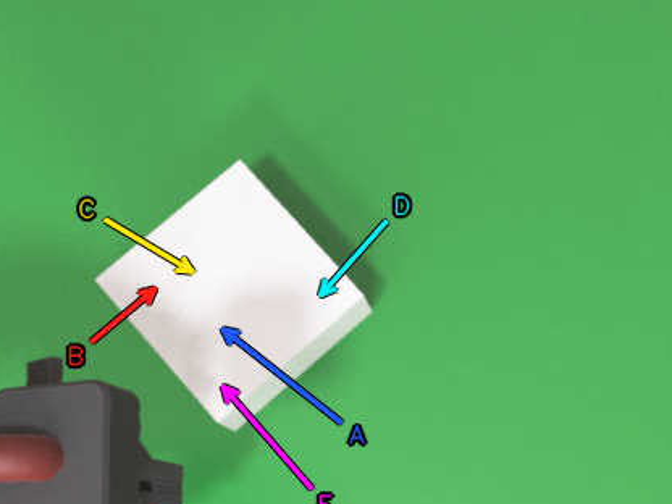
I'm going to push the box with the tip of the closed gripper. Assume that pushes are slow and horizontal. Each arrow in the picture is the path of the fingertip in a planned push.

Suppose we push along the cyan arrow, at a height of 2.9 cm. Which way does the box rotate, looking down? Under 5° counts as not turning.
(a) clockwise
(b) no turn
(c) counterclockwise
a
